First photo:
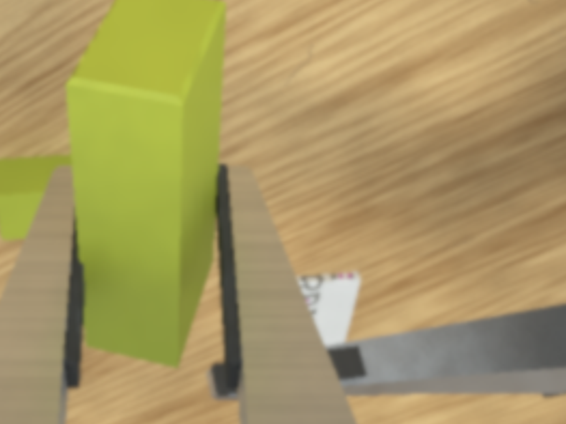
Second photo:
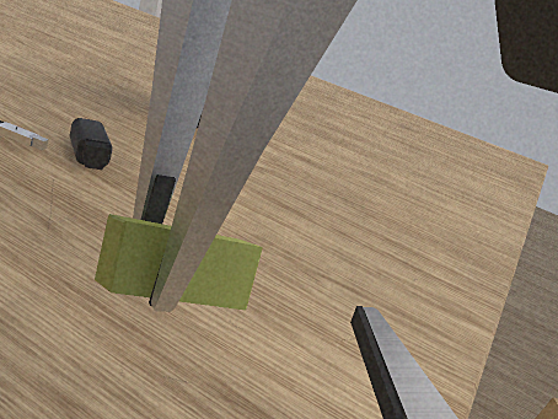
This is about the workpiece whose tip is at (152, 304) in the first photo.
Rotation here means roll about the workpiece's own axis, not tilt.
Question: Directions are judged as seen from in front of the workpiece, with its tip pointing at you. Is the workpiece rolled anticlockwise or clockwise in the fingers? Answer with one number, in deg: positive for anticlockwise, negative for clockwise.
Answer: 16
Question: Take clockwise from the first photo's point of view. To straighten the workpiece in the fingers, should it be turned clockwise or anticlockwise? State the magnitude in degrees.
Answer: Anticlockwise, 16°
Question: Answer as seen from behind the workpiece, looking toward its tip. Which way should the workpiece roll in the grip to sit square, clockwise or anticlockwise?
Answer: Anticlockwise
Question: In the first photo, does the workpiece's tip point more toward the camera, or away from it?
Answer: Away
